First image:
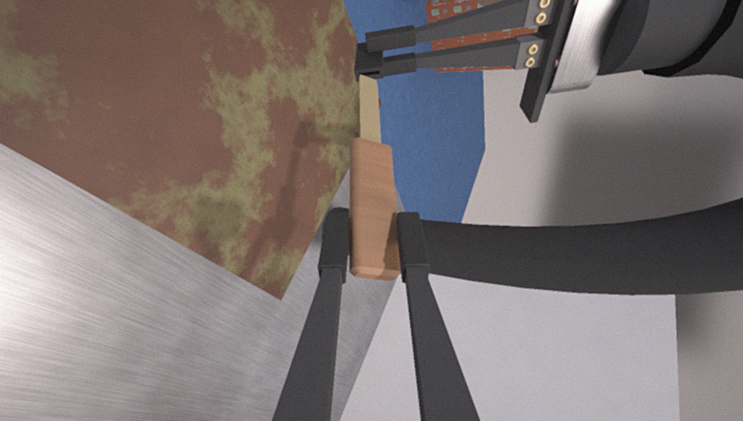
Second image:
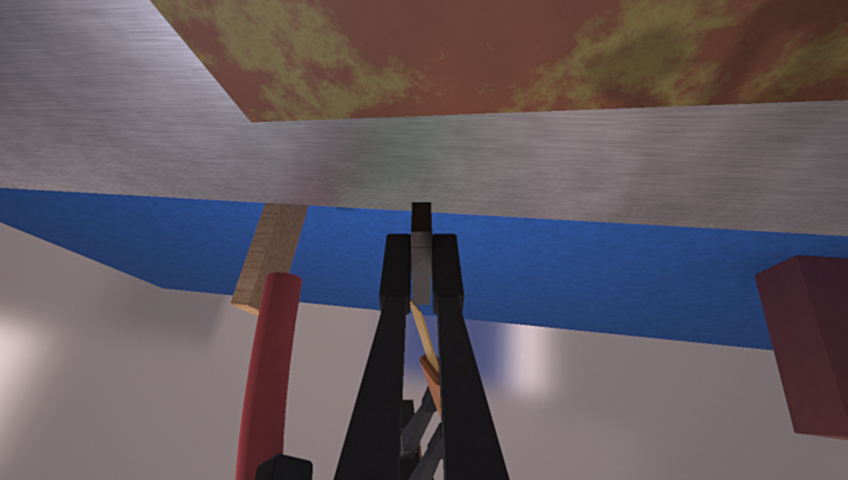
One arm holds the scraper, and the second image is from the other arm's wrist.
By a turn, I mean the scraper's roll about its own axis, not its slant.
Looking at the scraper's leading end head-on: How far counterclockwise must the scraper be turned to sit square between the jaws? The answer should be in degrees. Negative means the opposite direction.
-24
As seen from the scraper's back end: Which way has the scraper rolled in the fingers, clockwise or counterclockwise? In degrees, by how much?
Clockwise, 24°
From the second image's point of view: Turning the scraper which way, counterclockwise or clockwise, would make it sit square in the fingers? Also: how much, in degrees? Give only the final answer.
Clockwise, 24°
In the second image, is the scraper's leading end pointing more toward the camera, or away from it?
Toward
